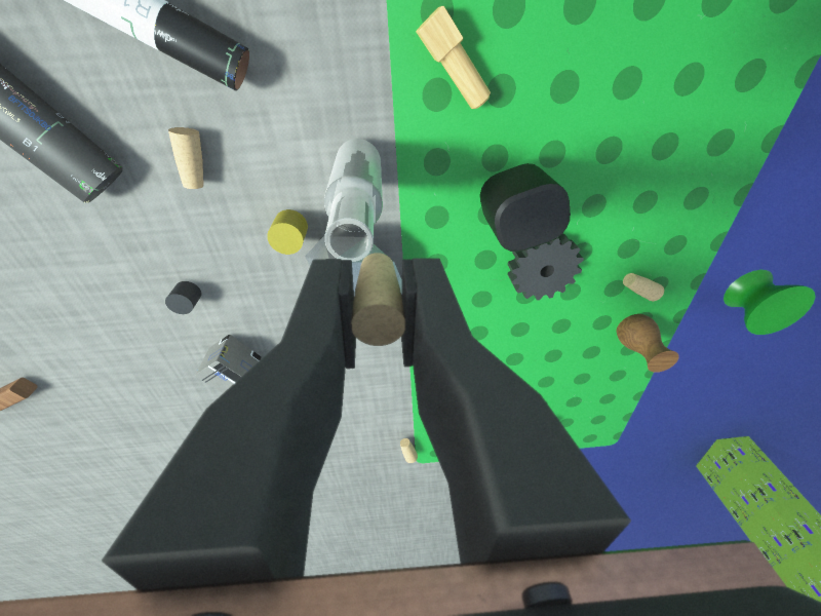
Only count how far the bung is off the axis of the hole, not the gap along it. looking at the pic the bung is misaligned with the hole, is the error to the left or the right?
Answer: to the right

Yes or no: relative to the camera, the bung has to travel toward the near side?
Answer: No
